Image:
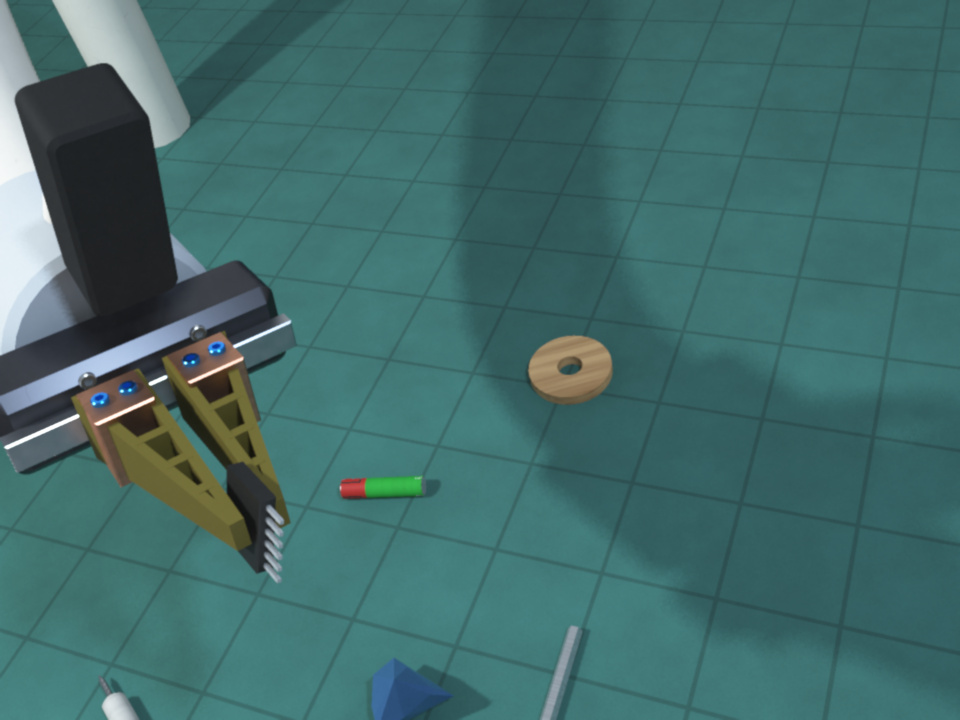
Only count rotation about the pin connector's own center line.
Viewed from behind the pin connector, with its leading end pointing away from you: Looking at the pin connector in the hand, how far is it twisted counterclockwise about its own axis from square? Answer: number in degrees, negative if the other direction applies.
17
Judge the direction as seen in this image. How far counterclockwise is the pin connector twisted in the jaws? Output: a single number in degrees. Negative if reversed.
-17
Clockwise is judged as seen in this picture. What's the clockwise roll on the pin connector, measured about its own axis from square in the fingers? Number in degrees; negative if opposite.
17
